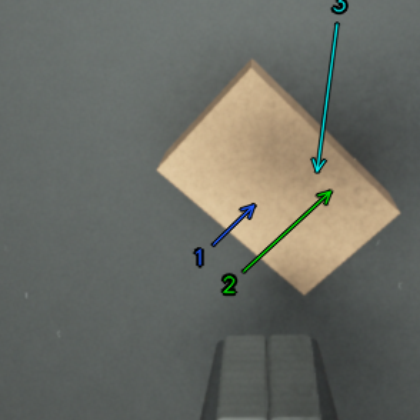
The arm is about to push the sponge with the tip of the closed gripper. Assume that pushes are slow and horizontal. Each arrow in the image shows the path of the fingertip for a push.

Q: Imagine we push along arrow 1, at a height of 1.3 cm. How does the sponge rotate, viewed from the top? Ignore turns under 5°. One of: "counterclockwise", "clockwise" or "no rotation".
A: no rotation
